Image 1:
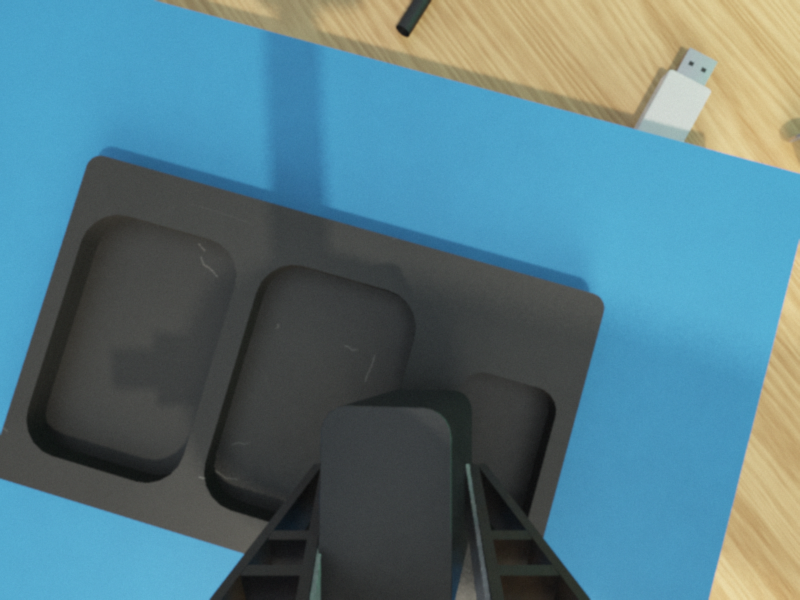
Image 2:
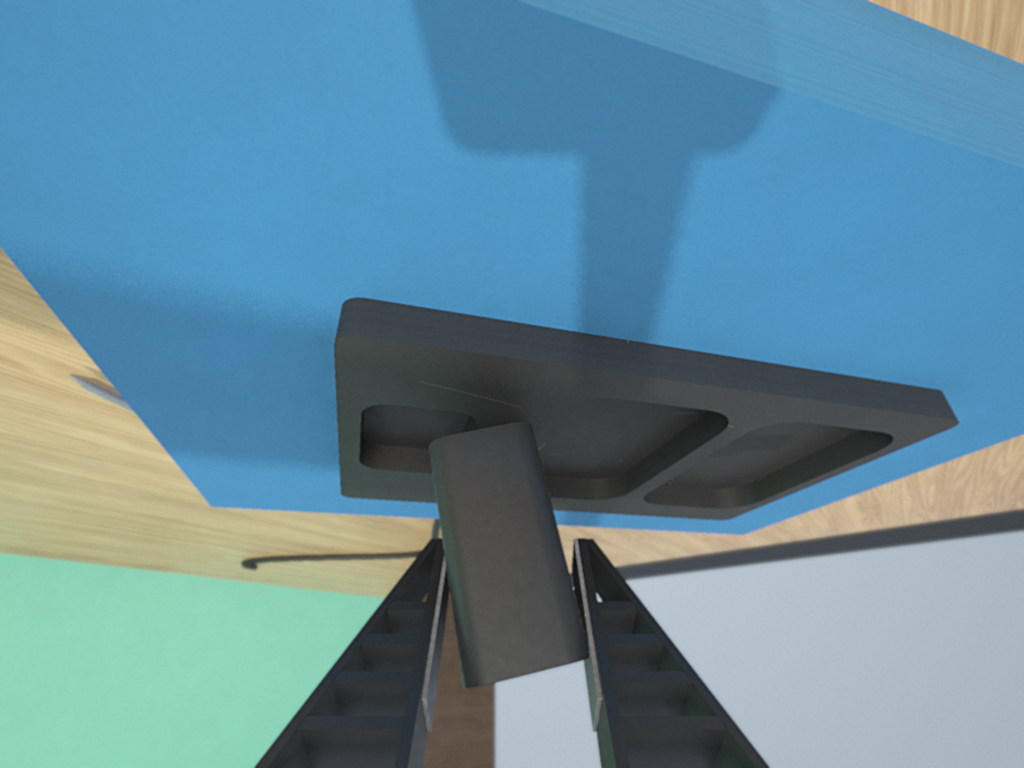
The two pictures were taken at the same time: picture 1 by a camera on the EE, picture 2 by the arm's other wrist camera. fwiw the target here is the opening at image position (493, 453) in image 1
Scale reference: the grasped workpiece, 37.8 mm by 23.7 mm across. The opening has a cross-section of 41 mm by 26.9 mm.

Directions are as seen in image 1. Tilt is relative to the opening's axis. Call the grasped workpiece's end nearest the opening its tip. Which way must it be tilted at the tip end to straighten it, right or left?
left
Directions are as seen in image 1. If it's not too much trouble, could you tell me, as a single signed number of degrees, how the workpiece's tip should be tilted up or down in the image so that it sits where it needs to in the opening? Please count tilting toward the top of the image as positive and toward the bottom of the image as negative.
+3°
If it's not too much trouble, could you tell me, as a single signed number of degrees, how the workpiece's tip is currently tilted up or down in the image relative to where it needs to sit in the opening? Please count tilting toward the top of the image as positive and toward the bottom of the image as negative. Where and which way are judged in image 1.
-3°
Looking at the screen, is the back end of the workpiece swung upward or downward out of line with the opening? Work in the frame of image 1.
upward
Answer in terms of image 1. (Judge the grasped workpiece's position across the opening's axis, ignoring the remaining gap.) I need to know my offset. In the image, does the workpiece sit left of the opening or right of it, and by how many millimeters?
Left of it, 18.2 mm
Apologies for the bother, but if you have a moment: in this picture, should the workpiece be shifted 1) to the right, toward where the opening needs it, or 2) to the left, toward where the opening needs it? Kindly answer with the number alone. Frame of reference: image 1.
1
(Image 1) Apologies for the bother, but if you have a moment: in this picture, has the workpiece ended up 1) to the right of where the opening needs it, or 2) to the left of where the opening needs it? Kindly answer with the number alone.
2
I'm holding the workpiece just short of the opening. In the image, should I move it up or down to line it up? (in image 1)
up
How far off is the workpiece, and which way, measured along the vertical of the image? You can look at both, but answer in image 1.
1.3 mm toward the bottom
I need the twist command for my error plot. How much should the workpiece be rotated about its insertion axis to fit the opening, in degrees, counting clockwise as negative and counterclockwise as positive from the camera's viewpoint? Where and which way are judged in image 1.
-16°
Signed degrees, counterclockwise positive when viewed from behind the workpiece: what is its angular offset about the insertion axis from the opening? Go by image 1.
+16
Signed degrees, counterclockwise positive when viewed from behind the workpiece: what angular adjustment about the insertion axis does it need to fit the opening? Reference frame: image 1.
-16
